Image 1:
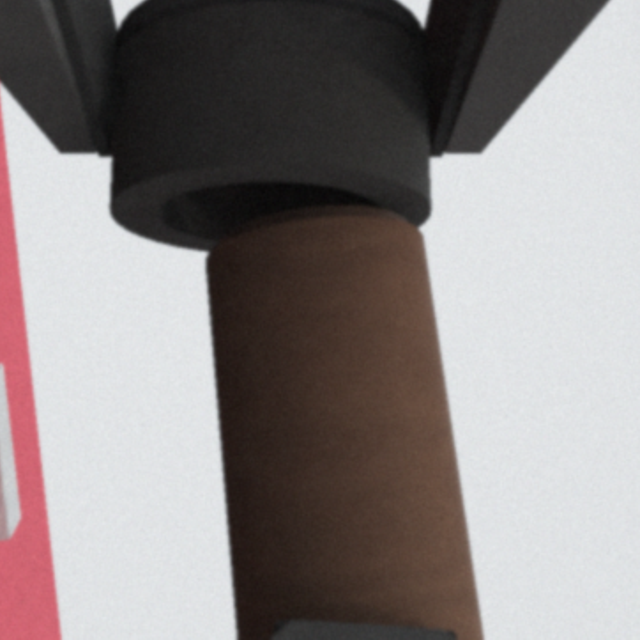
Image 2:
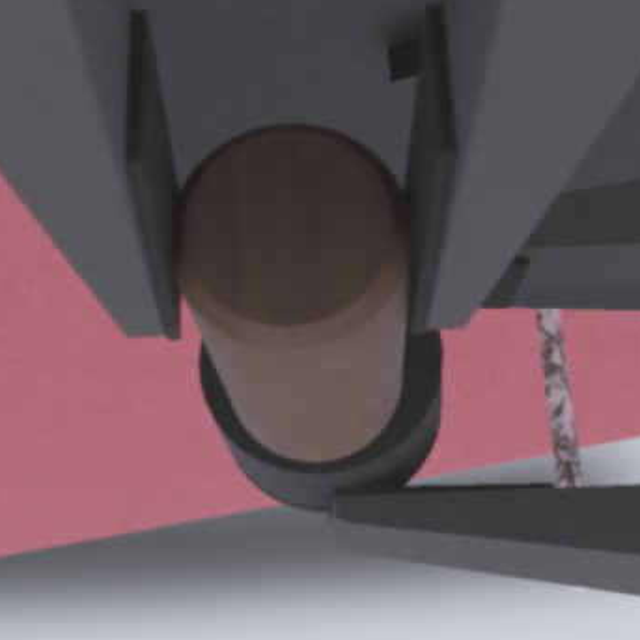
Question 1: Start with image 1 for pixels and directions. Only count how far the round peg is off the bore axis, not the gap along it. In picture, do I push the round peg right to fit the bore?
No
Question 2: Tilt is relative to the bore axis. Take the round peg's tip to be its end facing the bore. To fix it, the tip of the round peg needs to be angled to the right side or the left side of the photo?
It needs to be angled to the right side.
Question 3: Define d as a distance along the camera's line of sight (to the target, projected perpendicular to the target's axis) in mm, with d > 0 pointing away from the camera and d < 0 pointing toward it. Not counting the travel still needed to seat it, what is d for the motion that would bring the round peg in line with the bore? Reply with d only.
-0.6
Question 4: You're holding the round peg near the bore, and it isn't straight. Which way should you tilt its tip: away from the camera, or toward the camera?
toward
